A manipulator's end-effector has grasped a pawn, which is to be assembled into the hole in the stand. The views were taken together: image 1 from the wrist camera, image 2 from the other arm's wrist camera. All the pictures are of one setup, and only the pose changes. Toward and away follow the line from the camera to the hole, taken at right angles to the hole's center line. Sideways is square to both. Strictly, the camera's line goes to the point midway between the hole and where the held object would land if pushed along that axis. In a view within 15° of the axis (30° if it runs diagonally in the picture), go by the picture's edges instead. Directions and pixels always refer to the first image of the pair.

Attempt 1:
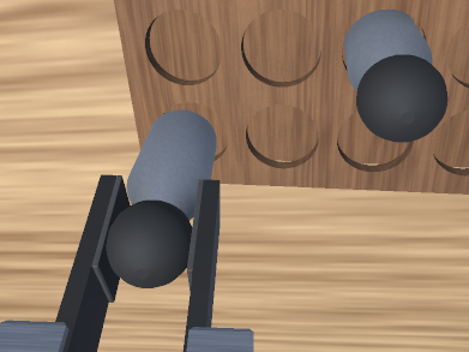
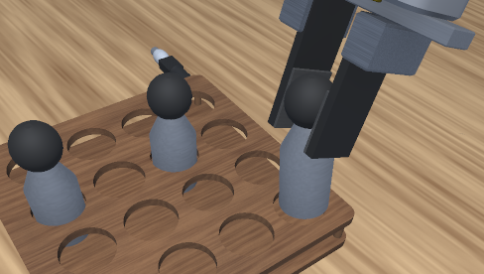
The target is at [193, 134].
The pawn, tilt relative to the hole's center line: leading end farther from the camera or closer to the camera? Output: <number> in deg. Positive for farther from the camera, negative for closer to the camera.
5
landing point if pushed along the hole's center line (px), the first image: [186, 134]

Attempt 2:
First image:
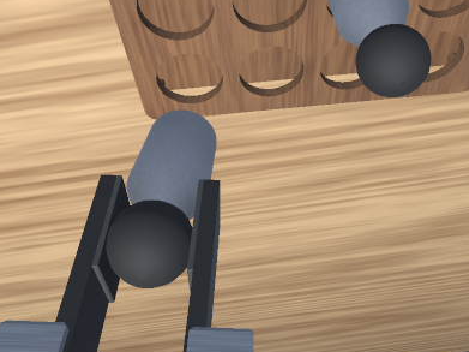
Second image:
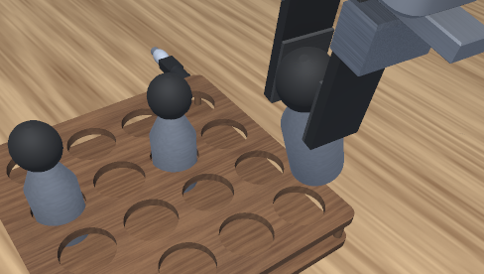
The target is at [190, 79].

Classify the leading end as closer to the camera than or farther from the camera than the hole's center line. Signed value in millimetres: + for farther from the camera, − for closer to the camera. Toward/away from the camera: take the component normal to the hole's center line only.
3

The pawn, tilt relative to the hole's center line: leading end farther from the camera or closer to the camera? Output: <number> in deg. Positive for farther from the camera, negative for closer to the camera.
21
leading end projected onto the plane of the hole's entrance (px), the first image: [184, 85]

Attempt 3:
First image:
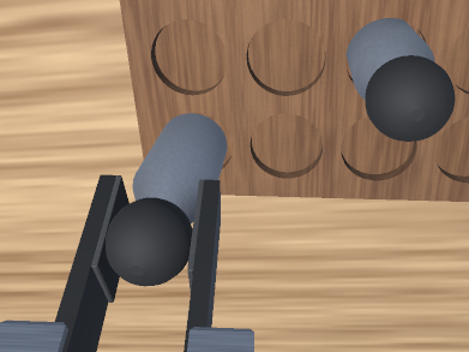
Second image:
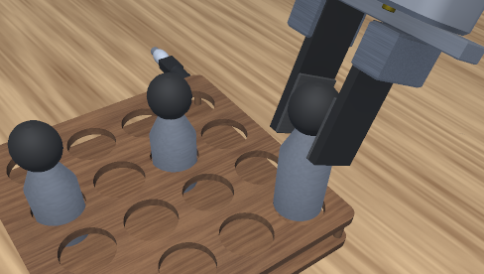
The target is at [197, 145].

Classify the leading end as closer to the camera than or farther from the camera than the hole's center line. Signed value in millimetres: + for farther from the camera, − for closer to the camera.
-2
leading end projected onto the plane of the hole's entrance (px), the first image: [195, 140]

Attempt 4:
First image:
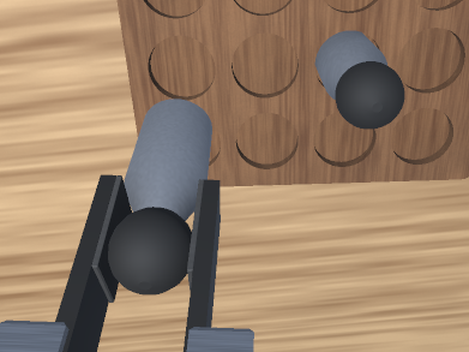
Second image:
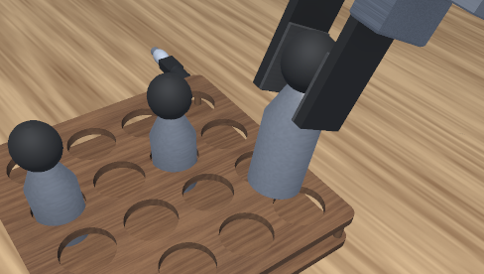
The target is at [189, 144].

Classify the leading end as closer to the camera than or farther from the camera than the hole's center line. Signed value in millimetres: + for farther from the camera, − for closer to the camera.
-19

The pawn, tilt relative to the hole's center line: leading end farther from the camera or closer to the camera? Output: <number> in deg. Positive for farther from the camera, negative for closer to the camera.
-10
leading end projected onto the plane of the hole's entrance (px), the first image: [188, 102]
